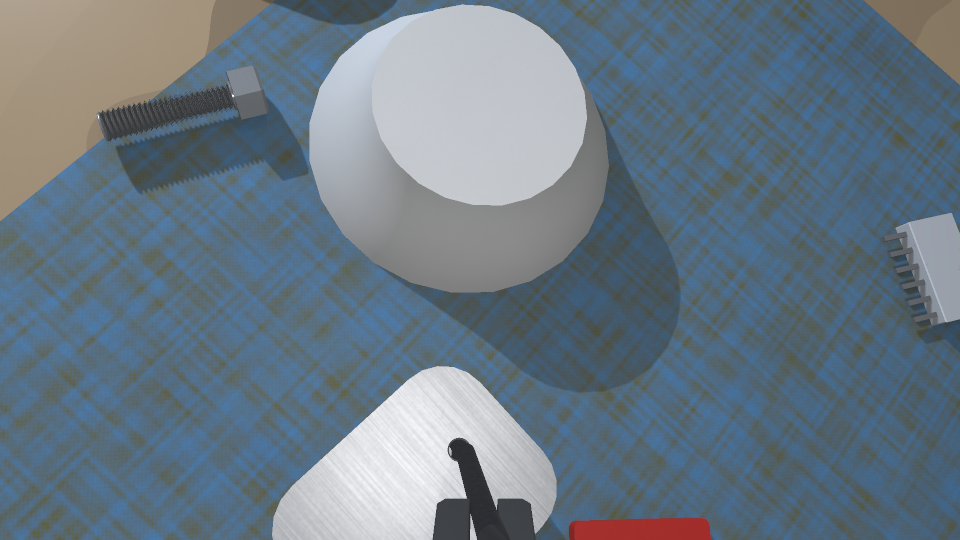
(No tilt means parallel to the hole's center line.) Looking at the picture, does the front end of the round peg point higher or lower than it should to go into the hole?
higher
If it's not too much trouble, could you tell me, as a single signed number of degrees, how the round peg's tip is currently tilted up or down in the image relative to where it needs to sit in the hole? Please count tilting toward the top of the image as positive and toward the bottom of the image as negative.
+14°
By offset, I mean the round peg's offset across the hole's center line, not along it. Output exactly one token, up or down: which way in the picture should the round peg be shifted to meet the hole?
up
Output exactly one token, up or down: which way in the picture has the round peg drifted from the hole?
down
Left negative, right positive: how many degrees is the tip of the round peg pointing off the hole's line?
5°
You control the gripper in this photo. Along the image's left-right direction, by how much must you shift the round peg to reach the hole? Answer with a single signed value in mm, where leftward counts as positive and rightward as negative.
+0.9 mm
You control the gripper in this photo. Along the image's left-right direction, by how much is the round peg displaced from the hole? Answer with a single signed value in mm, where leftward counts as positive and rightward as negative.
-0.9 mm
